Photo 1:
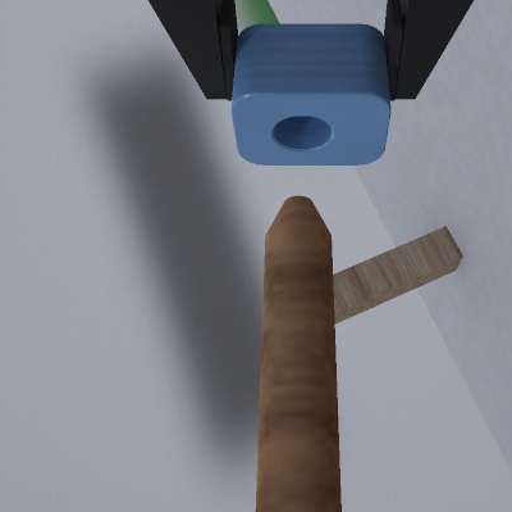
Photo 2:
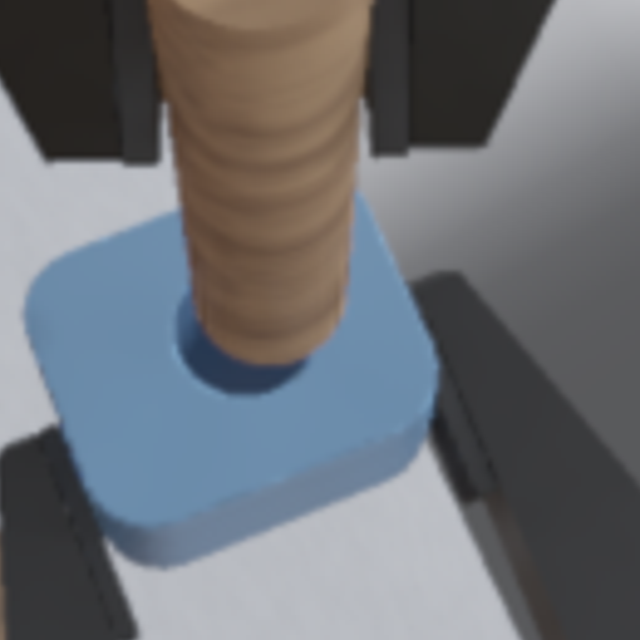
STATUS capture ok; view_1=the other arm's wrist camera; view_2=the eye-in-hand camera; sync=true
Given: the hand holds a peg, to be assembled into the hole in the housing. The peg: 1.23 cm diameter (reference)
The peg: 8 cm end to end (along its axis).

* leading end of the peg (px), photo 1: [298, 203]
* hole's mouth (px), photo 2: [244, 326]
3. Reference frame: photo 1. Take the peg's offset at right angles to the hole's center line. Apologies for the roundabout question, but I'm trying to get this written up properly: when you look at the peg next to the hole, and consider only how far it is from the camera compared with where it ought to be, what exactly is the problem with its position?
It's too close to the camera
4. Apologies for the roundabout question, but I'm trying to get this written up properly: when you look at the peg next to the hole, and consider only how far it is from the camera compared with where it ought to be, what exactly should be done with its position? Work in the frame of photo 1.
Move it farther from the camera
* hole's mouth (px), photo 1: [302, 134]
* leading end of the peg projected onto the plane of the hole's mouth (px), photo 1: [299, 120]
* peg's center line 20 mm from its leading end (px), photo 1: [298, 304]
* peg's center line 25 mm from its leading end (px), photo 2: [267, 224]
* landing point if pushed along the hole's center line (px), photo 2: [272, 375]
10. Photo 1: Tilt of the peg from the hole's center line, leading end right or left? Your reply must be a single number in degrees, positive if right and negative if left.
-1
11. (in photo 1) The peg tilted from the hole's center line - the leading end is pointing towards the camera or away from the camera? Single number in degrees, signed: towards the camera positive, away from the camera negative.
-2
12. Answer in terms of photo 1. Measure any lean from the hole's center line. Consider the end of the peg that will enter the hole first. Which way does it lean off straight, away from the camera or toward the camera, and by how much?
Away from the camera, 2°
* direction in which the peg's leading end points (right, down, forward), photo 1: [-0.01, -0.77, 0.63]
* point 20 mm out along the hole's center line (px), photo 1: [301, 218]
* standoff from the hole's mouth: 19.5 mm
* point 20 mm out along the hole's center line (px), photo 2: [239, 258]
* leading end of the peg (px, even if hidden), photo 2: [270, 312]
